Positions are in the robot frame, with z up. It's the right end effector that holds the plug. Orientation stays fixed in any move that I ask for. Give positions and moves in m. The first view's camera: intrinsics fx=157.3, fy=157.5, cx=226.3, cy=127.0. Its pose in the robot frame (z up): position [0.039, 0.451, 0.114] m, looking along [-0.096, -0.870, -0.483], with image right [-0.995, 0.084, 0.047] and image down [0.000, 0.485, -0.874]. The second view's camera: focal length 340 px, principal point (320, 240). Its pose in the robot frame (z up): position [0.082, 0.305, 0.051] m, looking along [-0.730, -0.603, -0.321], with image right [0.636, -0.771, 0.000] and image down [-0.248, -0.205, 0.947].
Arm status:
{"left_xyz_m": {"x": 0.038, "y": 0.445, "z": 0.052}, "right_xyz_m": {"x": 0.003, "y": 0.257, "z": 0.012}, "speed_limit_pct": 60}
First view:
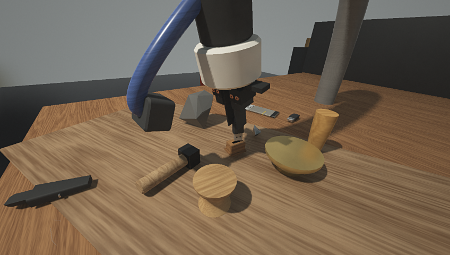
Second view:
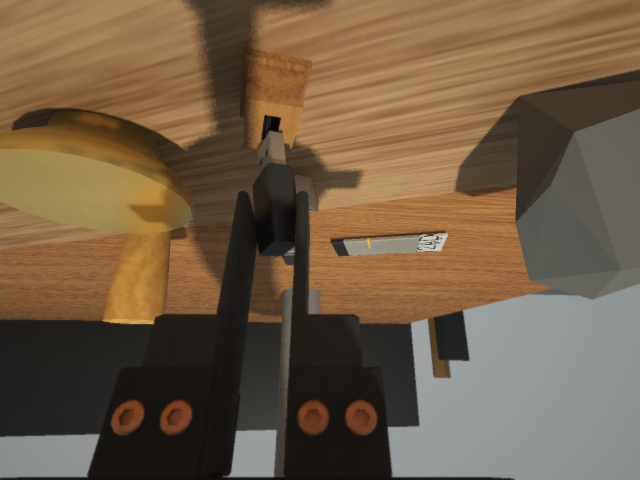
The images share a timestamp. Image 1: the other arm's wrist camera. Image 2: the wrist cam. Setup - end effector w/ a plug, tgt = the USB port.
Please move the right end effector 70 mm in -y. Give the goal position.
{"x": 0.003, "y": 0.187, "z": 0.012}
